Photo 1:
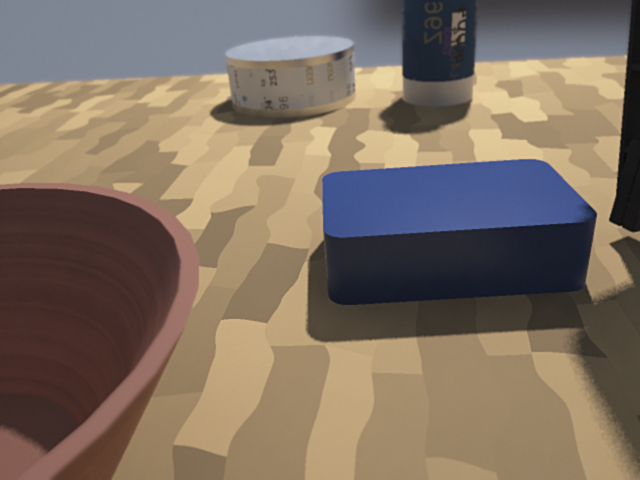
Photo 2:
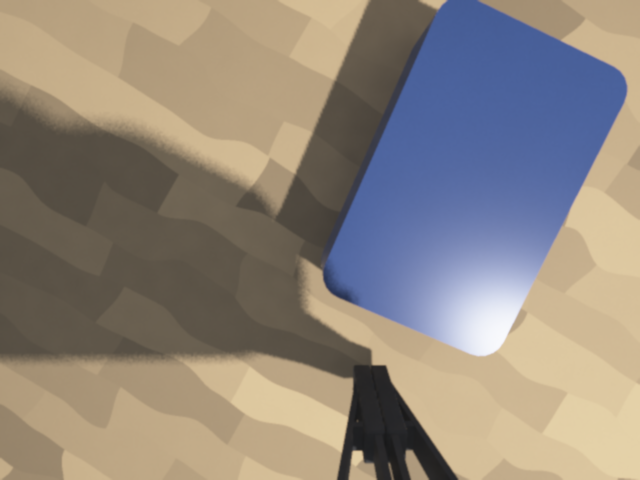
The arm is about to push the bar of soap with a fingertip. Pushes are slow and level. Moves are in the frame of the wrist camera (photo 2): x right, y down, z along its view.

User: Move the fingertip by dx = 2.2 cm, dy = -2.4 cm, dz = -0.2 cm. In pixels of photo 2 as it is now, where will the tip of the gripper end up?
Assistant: [442, 304]

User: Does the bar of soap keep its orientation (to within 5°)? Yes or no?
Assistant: No
